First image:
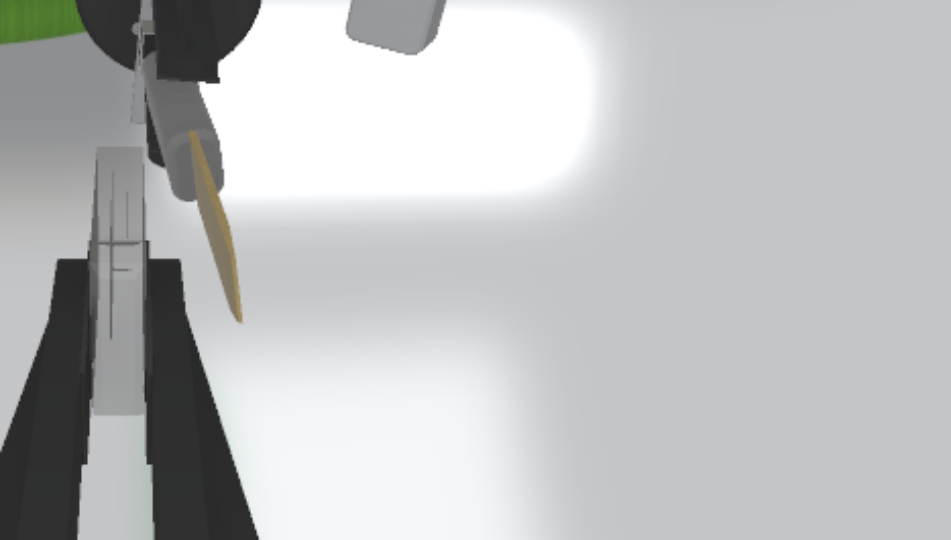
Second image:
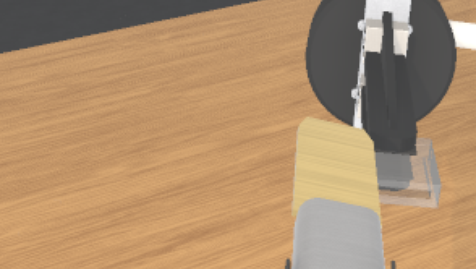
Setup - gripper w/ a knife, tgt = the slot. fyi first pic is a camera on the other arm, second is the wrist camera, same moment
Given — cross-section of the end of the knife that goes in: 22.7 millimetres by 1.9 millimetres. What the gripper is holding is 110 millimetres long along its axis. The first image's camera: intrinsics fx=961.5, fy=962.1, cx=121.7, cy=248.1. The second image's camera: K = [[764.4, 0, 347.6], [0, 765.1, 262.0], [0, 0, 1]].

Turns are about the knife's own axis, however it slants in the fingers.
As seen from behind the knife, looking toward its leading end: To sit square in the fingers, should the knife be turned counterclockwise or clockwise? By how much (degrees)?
14° counterclockwise

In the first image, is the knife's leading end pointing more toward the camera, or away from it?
Toward

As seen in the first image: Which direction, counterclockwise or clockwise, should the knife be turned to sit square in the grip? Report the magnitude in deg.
14° clockwise

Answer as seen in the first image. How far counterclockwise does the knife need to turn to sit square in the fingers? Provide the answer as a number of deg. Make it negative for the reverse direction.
-14

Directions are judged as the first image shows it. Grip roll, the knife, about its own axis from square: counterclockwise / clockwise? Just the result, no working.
Counterclockwise
